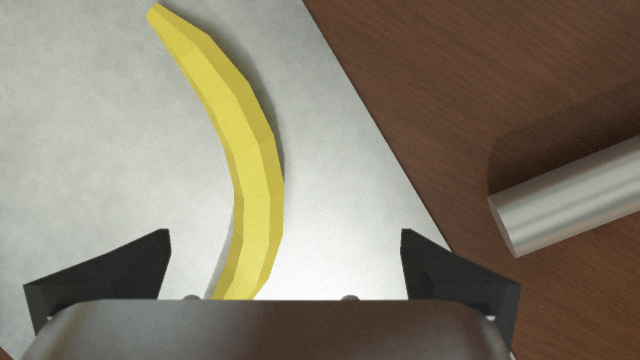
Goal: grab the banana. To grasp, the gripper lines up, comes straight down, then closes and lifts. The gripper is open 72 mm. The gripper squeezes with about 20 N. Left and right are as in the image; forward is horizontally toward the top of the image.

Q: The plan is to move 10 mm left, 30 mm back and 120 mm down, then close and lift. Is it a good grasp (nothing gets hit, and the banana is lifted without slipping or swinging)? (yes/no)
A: yes
